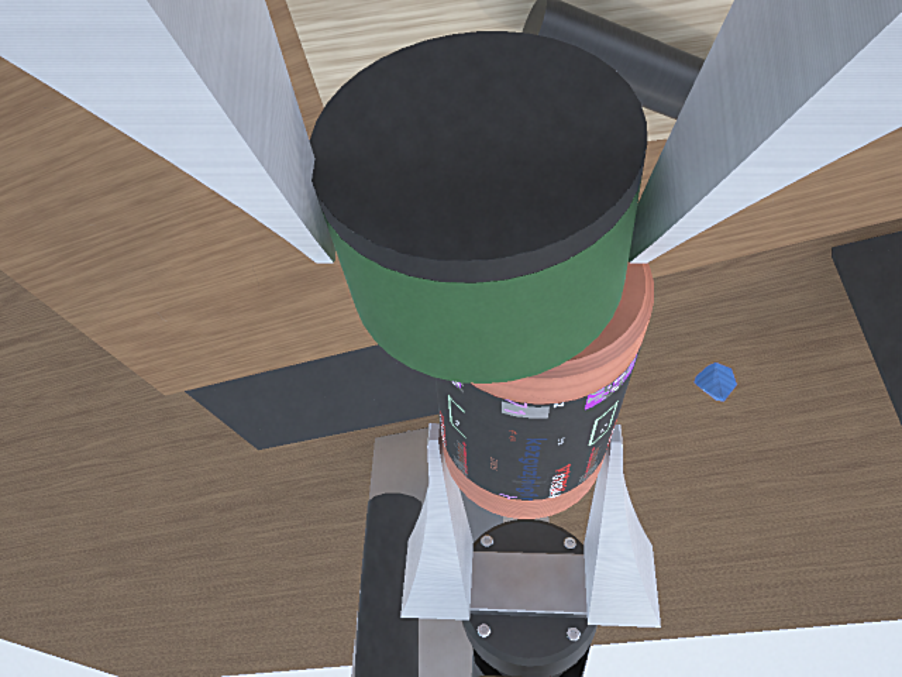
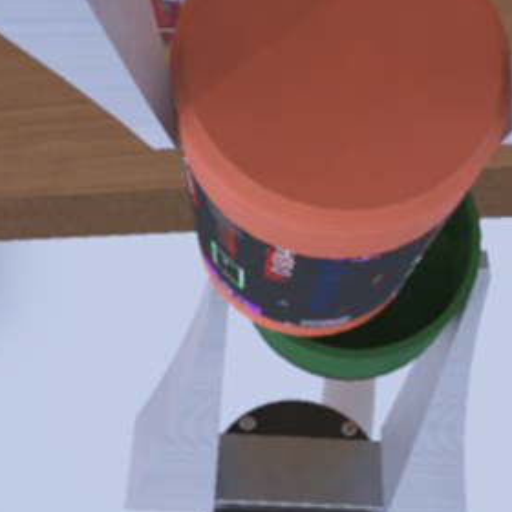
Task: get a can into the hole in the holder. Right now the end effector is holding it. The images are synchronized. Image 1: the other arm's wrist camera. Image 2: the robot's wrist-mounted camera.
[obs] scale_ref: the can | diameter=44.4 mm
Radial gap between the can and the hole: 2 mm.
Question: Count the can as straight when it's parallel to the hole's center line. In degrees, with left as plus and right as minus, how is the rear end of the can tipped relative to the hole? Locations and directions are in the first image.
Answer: +3.4°

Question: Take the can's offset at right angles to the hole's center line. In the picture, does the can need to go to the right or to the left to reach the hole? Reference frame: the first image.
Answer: It needs to go to the left.

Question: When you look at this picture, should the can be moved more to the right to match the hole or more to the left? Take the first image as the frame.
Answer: left

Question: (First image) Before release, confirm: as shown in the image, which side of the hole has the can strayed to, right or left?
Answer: Right
